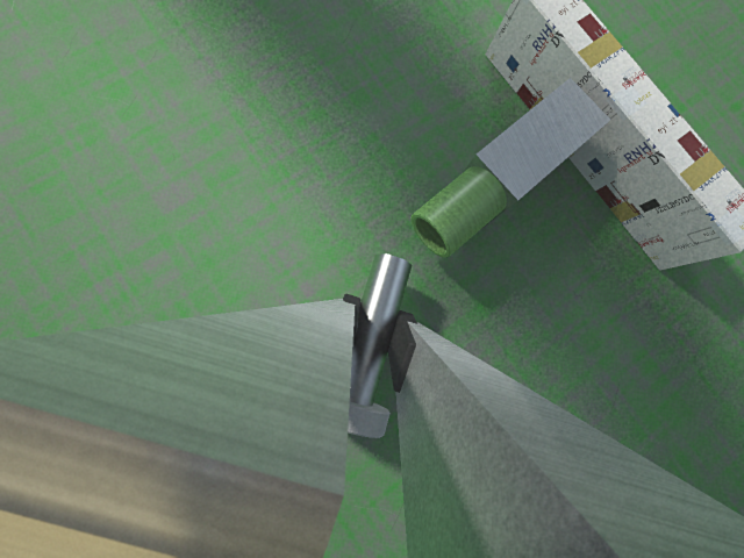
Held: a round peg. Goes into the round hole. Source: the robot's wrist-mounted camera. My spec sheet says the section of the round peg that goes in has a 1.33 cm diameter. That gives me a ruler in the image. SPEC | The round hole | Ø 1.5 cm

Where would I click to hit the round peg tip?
(393, 261)
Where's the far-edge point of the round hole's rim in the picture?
(423, 241)
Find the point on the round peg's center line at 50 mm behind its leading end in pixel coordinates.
(350, 406)
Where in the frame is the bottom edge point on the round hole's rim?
(443, 253)
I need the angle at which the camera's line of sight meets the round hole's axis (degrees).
69°
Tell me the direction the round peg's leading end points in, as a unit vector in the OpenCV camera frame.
[0.28, -0.94, 0.20]
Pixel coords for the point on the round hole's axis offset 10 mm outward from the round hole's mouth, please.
(407, 254)
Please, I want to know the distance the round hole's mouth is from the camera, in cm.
12.8 cm
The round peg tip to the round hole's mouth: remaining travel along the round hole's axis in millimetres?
14.2 mm
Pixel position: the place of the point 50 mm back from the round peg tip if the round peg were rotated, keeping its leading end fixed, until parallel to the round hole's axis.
(277, 358)
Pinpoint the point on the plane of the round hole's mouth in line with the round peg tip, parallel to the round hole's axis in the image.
(423, 236)
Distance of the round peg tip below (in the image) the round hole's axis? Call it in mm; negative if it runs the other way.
-1.5
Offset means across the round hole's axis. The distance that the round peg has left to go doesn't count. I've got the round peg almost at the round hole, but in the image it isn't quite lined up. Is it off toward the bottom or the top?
top
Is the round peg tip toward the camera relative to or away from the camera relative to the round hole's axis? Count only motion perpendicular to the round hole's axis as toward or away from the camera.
away
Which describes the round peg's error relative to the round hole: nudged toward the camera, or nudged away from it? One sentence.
It's nudged away from the camera.
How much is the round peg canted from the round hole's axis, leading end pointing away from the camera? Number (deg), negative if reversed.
4
